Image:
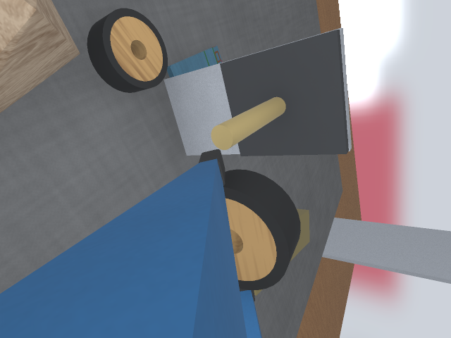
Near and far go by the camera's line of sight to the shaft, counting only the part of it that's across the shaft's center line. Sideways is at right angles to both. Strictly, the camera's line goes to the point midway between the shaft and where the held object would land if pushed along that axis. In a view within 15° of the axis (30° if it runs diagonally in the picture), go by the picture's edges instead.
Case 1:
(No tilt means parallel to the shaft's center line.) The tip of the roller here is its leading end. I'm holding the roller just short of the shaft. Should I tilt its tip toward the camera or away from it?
Toward the camera.

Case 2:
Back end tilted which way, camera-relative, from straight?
Toward the camera.

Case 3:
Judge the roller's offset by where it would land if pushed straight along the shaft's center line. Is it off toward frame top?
No

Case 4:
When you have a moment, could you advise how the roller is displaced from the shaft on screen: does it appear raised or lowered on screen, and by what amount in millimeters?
Lowered, 30.5 mm
